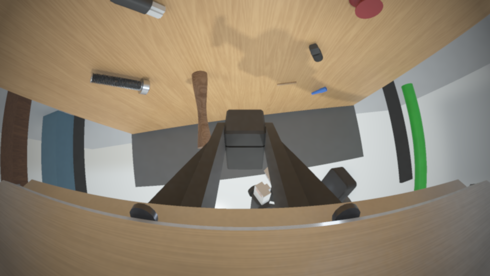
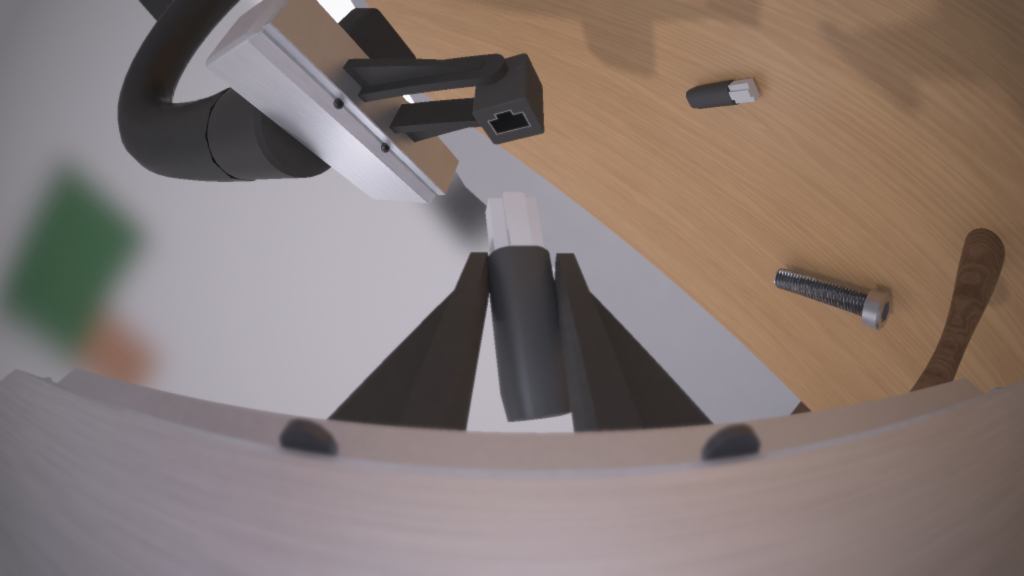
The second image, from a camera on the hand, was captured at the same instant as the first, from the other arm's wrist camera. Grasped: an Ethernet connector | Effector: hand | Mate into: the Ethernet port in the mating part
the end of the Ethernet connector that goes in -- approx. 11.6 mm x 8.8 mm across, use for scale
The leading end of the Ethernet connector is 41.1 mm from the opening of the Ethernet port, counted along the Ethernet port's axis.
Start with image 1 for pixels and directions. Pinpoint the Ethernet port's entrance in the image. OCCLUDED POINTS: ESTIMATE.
(245, 156)

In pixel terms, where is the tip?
(262, 189)

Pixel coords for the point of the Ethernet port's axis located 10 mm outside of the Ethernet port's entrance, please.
(245, 168)

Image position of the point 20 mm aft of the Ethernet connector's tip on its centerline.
(260, 200)

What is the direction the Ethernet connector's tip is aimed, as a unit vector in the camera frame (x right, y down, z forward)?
[0.02, -0.66, -0.75]

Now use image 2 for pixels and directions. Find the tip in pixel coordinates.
(509, 204)

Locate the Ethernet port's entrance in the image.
(509, 123)

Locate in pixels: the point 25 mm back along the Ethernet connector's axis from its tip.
(522, 297)

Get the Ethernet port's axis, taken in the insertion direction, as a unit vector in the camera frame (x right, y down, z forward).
[0.02, -0.94, 0.34]

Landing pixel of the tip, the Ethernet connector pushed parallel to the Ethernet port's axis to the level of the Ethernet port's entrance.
(512, 92)

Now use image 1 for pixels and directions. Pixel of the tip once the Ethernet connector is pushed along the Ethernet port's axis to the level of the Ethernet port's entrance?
(267, 148)

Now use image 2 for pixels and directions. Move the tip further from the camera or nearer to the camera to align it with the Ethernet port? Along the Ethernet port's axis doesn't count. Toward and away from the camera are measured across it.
Further

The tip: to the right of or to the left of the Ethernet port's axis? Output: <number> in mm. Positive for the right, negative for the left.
+1

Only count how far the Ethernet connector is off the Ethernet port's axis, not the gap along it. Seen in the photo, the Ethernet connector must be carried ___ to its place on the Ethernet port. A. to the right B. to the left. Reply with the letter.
B

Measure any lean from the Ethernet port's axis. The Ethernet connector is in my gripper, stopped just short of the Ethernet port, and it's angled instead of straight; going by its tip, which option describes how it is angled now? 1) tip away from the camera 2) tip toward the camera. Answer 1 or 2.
1

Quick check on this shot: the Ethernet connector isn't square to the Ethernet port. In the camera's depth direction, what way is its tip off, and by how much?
Away from the camera, 2°

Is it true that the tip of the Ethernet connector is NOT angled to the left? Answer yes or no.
no

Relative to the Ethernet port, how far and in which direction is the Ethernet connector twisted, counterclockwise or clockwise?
It's twisted 32° clockwise.

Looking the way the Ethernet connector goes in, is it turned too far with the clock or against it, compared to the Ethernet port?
With it
